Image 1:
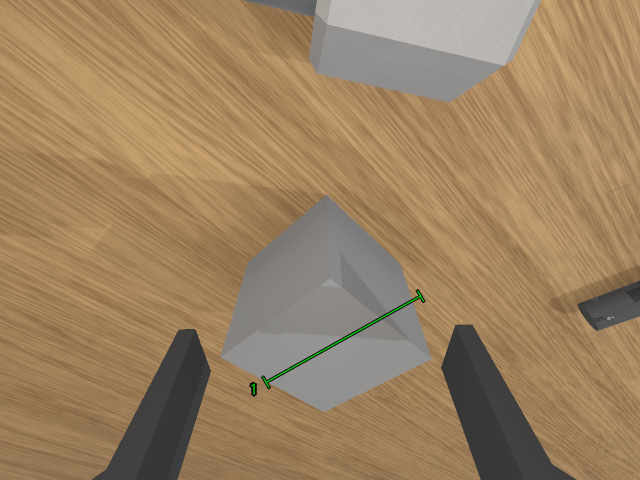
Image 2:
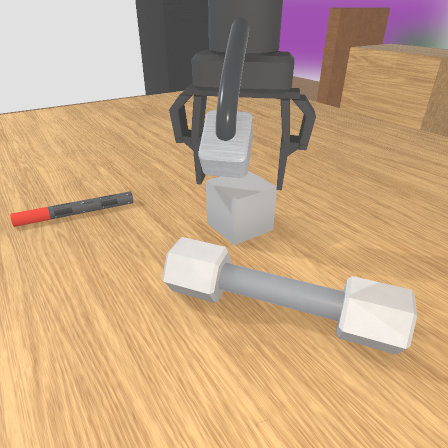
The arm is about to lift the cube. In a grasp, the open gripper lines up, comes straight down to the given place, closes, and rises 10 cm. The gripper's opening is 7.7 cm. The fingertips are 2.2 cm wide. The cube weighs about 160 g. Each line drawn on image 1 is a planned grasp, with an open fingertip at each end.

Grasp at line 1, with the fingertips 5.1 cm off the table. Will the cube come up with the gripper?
Yes
